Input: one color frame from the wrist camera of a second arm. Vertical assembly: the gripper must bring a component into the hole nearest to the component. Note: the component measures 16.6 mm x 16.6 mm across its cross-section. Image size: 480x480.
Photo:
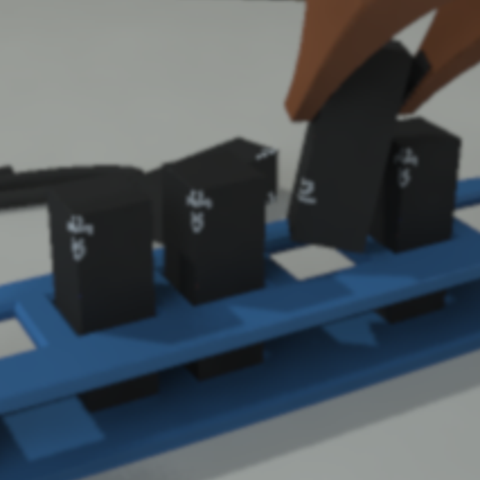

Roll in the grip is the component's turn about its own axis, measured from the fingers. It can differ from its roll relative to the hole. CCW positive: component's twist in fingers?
-28°

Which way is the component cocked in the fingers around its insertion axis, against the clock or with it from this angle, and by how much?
With the clock, 28°

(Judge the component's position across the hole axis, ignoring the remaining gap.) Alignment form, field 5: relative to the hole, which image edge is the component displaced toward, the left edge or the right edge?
Right edge

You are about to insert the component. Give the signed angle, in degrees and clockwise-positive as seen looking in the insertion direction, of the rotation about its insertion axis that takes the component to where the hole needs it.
-28°

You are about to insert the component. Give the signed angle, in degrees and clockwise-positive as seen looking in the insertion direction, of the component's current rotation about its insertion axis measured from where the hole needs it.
+28°

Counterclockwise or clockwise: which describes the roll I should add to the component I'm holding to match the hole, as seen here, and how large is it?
Counterclockwise, 28°.

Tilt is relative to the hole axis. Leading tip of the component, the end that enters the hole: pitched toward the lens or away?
Toward the lens

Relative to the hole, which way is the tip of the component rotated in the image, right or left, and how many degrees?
Left, 10 degrees

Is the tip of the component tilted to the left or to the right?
The tip is tilted to the left.
